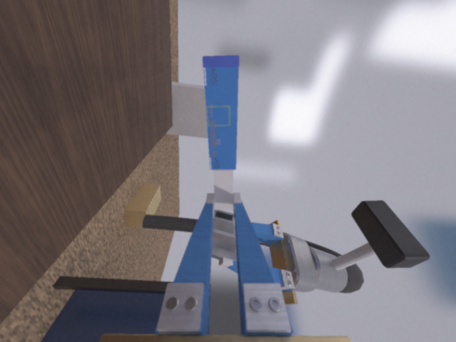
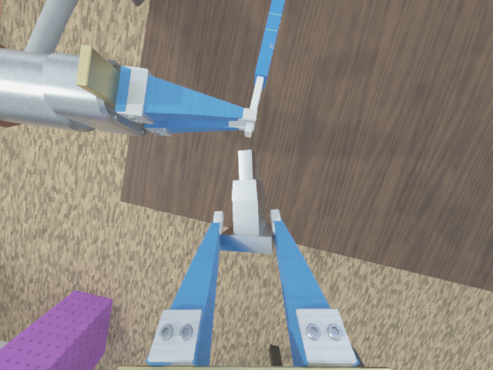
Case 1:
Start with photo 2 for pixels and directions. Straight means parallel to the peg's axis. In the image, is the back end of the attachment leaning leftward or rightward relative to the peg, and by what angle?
Rightward, 15°
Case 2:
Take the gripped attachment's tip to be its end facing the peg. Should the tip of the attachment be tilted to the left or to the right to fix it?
The tip should be tilted to the right.
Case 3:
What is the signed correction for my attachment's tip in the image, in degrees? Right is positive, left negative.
15°
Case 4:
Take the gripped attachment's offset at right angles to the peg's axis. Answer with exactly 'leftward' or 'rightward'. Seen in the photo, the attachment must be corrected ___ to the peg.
leftward
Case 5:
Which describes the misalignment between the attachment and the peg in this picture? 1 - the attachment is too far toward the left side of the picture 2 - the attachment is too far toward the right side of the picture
2
